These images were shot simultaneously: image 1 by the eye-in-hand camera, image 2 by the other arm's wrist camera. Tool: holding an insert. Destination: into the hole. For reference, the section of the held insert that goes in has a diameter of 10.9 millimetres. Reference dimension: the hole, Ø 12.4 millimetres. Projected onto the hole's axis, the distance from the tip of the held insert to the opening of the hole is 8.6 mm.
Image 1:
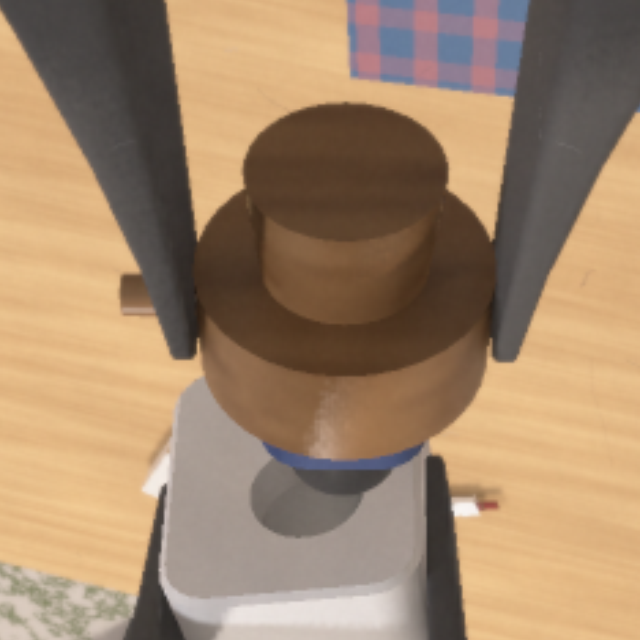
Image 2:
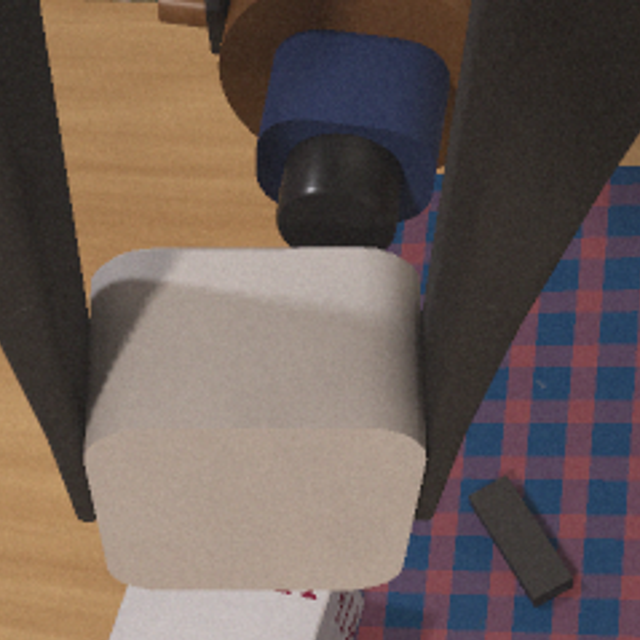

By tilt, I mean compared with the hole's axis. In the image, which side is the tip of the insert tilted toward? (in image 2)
Left
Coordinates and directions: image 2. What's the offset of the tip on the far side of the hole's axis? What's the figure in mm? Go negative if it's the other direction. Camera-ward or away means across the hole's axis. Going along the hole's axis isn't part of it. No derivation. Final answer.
-2.6
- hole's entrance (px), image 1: x=307, y=490
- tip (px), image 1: x=342, y=455
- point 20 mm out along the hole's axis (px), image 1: x=270, y=363
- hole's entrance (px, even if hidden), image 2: x=274, y=331
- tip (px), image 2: x=334, y=230
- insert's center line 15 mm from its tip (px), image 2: x=359, y=91
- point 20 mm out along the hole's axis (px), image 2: x=274, y=143
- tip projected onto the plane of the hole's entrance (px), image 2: x=335, y=314
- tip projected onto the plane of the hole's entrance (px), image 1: x=356, y=506
